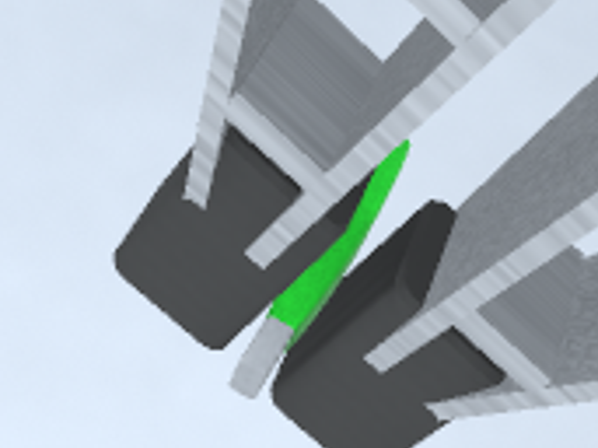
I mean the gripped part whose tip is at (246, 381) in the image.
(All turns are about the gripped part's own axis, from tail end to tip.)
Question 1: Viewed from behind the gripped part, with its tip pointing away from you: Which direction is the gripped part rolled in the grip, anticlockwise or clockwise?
clockwise
